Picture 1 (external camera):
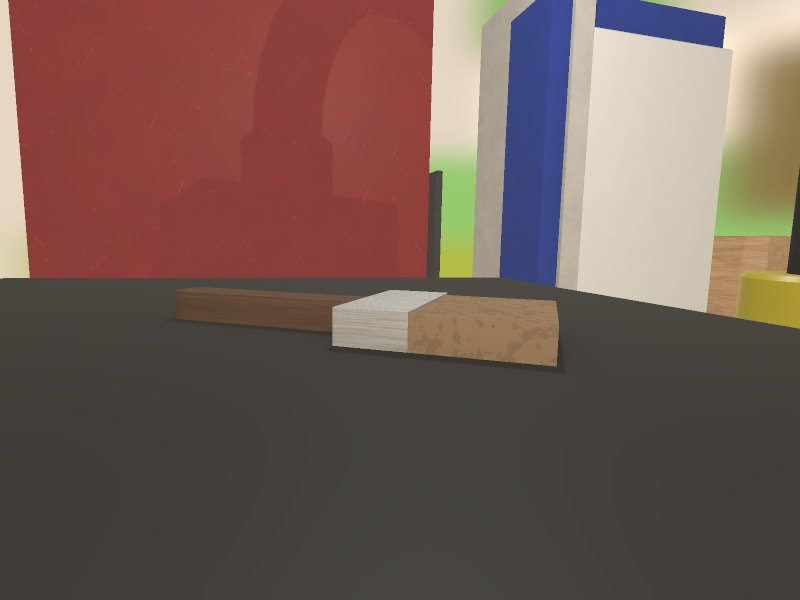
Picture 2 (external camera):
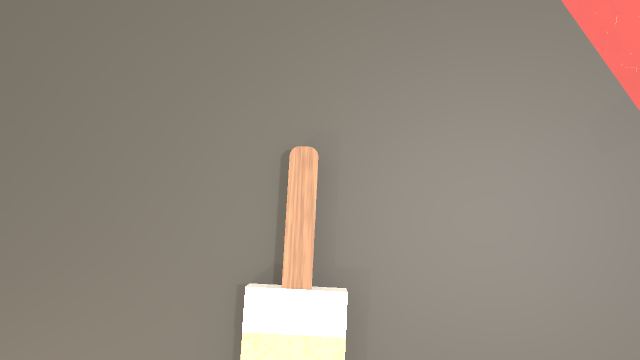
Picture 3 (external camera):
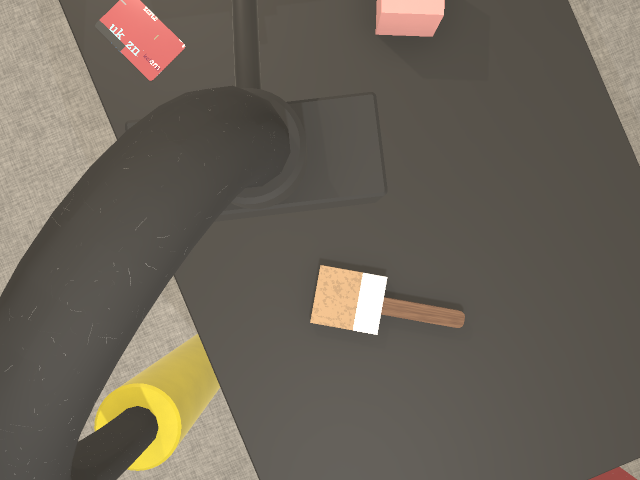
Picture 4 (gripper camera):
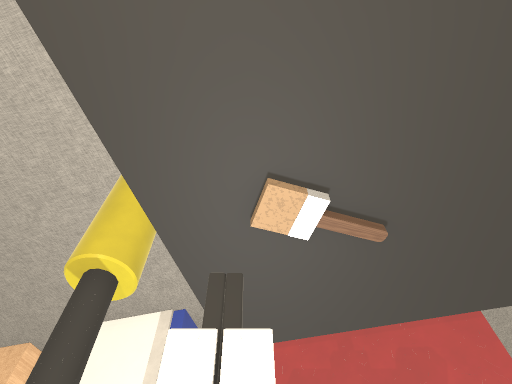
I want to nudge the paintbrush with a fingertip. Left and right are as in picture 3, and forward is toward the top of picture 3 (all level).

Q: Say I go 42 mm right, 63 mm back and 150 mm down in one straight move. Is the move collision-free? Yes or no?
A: Yes
